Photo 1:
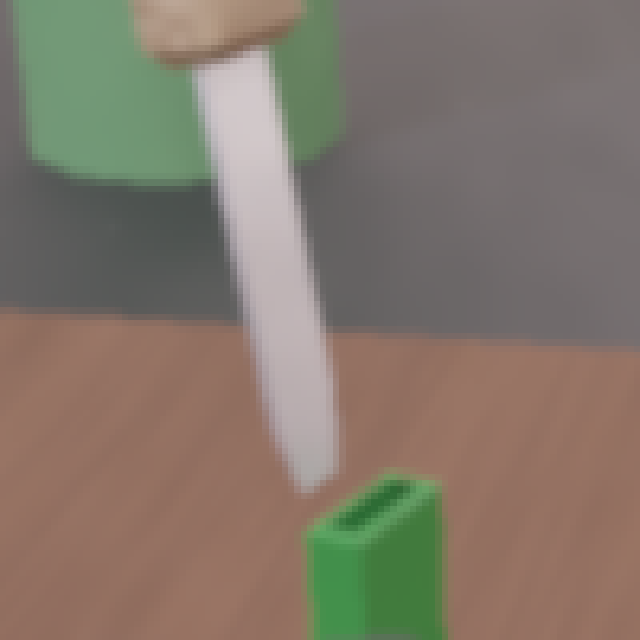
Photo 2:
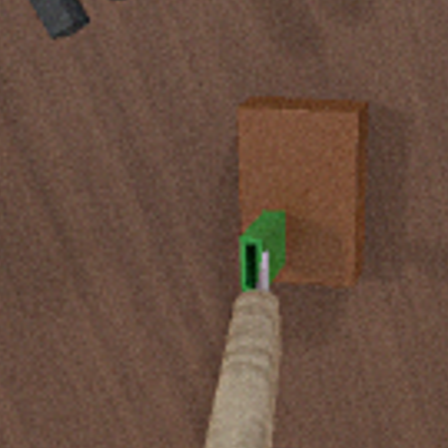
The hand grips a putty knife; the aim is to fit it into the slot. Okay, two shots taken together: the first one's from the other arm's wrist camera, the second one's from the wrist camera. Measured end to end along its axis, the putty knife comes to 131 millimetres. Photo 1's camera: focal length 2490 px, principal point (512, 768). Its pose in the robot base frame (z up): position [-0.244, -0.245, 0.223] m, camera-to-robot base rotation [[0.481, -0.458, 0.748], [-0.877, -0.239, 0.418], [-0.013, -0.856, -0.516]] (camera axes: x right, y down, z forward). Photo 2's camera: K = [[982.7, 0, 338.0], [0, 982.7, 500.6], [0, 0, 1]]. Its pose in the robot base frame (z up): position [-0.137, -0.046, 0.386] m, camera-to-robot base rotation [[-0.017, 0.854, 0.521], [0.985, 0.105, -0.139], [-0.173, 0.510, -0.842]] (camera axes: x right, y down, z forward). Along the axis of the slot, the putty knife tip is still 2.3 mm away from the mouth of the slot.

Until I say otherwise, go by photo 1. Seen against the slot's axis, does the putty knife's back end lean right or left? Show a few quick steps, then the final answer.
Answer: Leading end at (317, 482)
30 mm back along its center line: (258, 195)
If it were straight, that would be at (301, 200)
The difference has a component of 43.6 px left
At about 10.24 px/mm, that's 43.6 / 10.24 = 4.3 mm
Its back end leans asin(4.3 / 30) = 8° that way, so its leading end points right
Answer: Left

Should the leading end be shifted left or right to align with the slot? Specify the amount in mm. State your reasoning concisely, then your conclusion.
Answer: Leading end at (317, 482), slot at (374, 505)
Gap along the axis ≈ 2.3 mm
Pushed straight in, it lands at (318, 503)
Its miss has a component of 55.6 px left
Scale that way ≈ 9.64 px/mm
Offset = 55.6 / 9.64 = 5.8 mm
Answer: Right, 5.8 mm

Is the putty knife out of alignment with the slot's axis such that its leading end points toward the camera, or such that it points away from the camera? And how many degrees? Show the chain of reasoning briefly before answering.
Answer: If it were straight, the putty knife would be seen about 66° from end-on
It's seen about 73° from end-on
Its back end leans 73 - 66 = 7° away from the camera, so its leading end points toward the camera
Answer: Toward, 7°
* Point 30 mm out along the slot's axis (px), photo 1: (361, 225)
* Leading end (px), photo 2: (267, 262)
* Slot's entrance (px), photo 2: (251, 266)
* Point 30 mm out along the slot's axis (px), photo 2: (223, 300)
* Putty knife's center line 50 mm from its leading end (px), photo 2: (257, 330)
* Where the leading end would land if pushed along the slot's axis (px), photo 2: (269, 260)

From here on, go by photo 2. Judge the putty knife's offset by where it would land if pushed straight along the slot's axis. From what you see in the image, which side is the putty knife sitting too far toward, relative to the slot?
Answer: The right

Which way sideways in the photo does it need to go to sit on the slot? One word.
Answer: left
